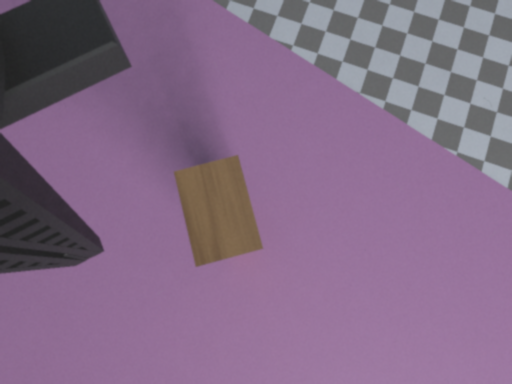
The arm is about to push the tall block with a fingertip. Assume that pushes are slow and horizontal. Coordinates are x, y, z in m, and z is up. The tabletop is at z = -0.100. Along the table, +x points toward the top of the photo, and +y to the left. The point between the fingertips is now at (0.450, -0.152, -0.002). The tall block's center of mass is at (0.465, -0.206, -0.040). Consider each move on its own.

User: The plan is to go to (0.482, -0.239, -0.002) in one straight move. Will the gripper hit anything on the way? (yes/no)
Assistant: yes

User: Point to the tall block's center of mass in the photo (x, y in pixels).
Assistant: (231, 223)

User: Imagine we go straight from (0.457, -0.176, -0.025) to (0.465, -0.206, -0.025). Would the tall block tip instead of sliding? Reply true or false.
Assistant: true

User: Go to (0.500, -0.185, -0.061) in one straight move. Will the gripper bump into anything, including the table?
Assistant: No
